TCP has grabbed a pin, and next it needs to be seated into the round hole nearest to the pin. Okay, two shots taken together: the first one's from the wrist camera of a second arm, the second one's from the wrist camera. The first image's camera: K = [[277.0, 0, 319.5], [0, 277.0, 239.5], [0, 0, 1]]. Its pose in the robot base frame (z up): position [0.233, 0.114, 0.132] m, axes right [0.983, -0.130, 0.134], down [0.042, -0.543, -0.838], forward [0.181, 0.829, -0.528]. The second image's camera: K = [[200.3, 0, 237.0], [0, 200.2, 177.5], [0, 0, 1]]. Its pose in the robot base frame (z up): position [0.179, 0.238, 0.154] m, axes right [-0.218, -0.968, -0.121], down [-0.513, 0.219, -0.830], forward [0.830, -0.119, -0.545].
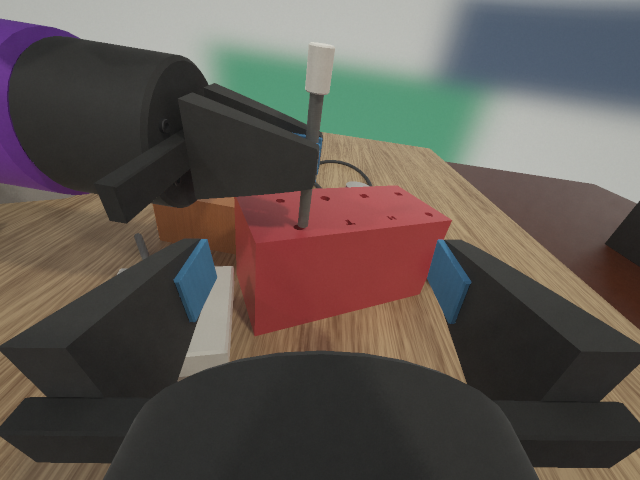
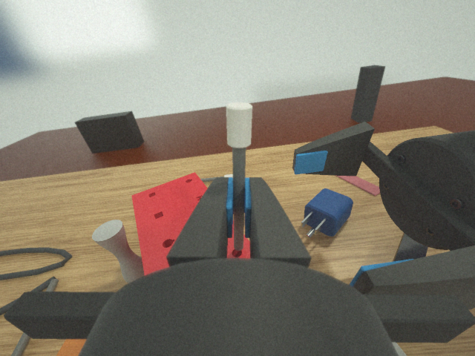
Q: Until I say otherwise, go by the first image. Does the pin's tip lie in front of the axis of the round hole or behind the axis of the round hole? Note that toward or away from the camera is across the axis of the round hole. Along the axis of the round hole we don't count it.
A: In front

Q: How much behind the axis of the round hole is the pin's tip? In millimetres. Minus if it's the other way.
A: -1.4

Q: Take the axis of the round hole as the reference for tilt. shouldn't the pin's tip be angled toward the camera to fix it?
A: yes

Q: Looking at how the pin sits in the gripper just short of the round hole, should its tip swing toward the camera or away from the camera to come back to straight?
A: Its tip should swing 7° toward the camera.

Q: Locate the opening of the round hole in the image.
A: (298,227)

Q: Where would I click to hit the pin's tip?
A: (302,224)

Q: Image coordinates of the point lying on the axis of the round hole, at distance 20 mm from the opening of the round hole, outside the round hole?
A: (302,190)

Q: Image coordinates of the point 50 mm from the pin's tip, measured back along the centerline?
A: (314,118)

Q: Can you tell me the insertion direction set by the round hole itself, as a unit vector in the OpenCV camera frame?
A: [-0.13, 0.84, 0.53]

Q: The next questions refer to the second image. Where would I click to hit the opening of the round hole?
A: (237,252)

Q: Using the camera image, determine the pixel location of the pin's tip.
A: (238,246)

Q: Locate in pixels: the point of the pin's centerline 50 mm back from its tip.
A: (239,165)

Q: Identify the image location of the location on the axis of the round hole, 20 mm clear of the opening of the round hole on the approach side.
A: (231,226)

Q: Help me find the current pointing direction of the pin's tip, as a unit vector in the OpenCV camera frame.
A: [0.00, 0.84, 0.55]

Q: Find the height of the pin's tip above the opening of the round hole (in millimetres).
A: 2.5 mm

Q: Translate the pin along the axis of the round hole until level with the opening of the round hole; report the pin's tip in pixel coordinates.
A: (239,249)

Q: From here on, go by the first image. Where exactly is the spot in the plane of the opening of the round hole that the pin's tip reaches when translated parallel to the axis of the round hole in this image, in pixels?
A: (302,229)

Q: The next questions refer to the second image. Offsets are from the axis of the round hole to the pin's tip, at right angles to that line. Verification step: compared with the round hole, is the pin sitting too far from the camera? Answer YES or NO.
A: YES

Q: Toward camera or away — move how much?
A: 1.7 mm toward the camera.
